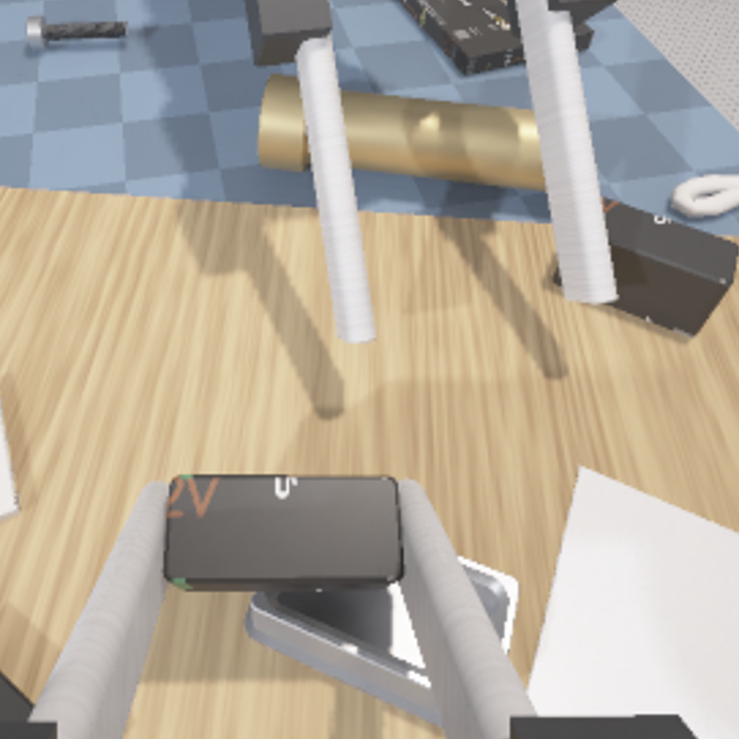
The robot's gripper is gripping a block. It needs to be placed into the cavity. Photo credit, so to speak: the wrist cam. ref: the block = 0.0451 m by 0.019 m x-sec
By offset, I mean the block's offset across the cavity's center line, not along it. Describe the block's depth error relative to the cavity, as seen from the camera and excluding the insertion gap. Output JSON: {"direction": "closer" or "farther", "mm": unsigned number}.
{"direction": "farther", "mm": 4.6}

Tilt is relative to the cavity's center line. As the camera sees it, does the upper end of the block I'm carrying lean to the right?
Yes

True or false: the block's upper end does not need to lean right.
true

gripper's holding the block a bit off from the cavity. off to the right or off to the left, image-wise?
to the left

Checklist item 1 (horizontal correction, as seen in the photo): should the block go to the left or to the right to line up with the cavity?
Right

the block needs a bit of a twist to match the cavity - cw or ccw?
cw

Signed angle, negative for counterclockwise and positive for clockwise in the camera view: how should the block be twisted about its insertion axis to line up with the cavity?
23°

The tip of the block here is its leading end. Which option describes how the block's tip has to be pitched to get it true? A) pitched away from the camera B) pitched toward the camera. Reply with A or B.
B
